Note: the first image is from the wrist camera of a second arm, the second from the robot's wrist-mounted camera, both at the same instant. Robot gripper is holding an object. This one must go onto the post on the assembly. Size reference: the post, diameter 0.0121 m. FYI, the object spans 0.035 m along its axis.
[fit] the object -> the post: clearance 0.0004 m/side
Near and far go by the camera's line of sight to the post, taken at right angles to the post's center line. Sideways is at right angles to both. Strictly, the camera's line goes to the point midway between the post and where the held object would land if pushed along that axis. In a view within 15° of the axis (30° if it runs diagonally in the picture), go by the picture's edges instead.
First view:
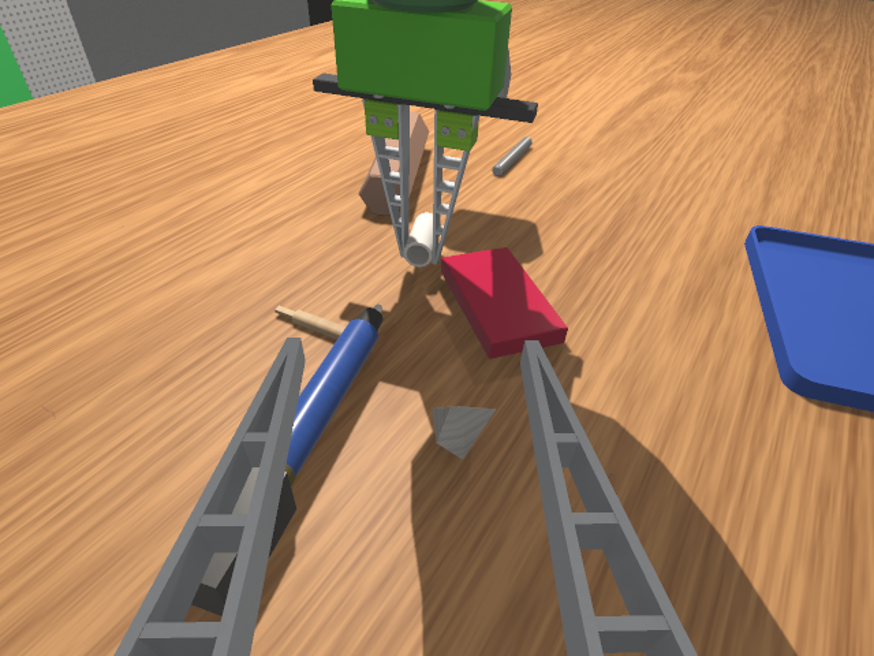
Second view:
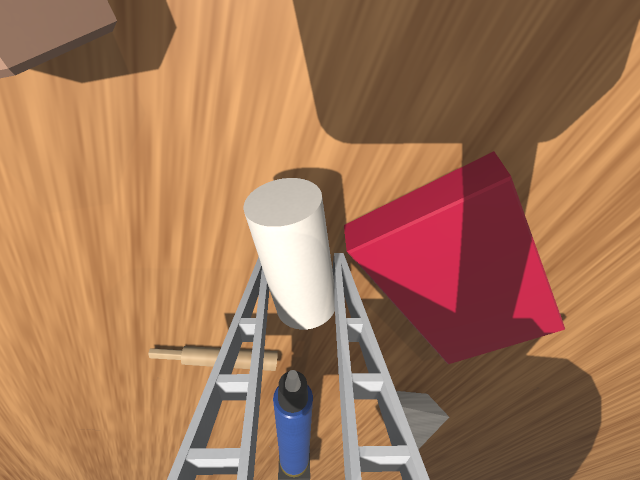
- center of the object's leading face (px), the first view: (417, 255)
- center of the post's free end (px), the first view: (378, 306)
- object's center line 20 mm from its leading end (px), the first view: (423, 237)
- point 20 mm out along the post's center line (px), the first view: (393, 284)
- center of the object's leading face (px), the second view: (306, 304)
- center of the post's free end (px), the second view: (292, 374)
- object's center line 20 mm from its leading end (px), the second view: (294, 252)
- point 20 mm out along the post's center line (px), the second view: (292, 346)
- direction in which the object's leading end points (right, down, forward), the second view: [0.12, 0.73, 0.68]
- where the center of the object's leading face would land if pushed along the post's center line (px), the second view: (304, 381)
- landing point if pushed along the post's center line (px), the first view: (386, 304)
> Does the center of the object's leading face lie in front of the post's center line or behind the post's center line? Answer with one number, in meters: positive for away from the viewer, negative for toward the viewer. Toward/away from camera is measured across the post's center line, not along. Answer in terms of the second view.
-0.003
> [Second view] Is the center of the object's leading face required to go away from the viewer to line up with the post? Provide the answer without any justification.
yes
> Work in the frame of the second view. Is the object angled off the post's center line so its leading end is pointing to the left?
no
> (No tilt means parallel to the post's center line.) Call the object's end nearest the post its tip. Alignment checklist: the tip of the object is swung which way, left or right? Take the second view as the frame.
right
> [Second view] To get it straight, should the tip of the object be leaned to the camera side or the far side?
Lean it 2° to the far side.
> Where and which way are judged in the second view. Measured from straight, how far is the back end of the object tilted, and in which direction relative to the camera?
2°, away from the camera
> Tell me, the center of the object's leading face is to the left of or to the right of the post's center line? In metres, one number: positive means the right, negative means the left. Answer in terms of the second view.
0.004
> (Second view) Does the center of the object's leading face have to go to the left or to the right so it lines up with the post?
left
